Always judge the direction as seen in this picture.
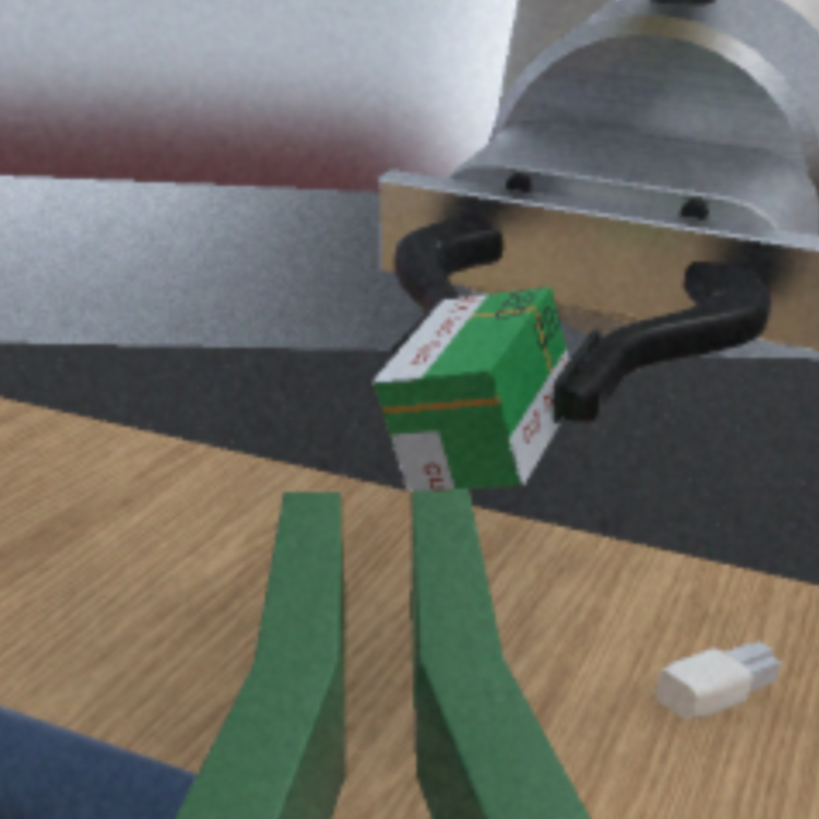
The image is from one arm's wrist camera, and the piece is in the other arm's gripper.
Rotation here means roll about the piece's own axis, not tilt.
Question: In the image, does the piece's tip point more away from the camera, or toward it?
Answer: Toward
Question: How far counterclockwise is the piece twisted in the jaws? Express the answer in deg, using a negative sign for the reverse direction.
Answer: 16.7
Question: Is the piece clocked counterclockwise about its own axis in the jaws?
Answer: Yes
